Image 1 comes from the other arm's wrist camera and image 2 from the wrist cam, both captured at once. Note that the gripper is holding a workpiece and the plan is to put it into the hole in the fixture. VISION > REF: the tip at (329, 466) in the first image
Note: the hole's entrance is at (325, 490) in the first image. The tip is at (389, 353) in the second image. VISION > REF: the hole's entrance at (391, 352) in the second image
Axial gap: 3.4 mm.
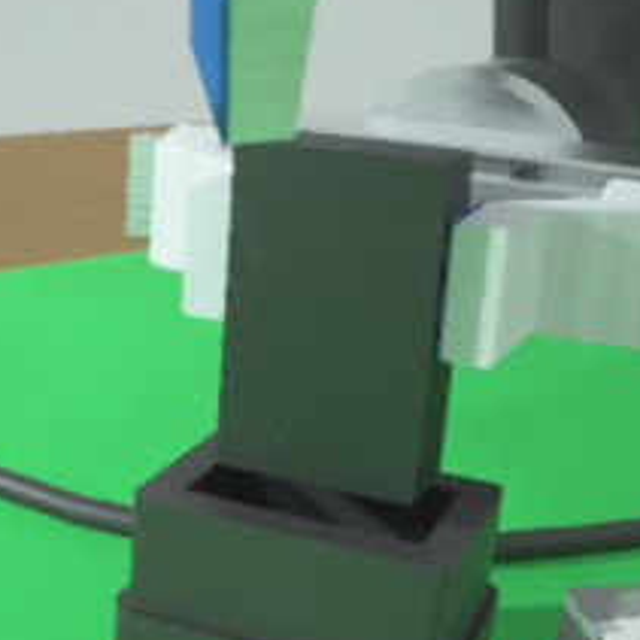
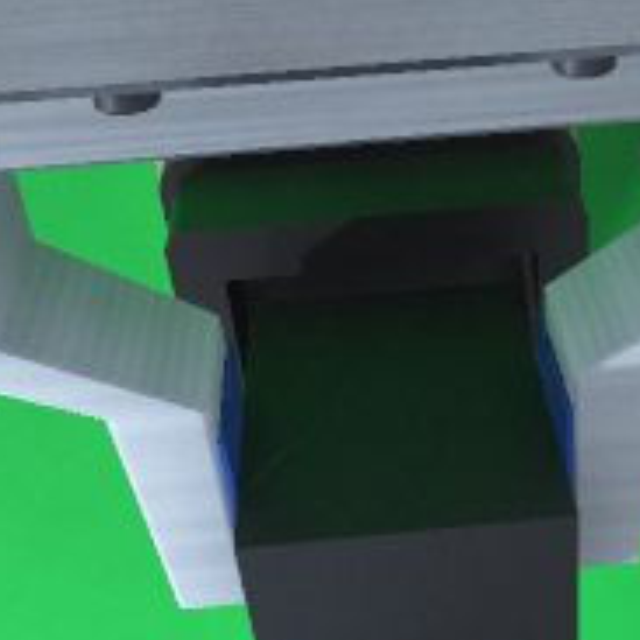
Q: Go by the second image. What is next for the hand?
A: It's lined up and straight, so push it straight in.
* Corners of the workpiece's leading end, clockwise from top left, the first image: (214, 462), (254, 431), (440, 469), (412, 506)
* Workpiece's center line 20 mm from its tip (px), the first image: (340, 339)
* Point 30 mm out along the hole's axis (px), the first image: (343, 298)
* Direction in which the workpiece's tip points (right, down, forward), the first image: [-0.03, 0.96, 0.26]
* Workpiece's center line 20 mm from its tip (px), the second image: (398, 439)
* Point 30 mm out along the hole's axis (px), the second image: (406, 484)
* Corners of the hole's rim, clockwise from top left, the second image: (224, 281), (538, 253), (541, 416), (257, 443)
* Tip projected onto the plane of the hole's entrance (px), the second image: (388, 340)
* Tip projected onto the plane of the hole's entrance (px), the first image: (327, 486)
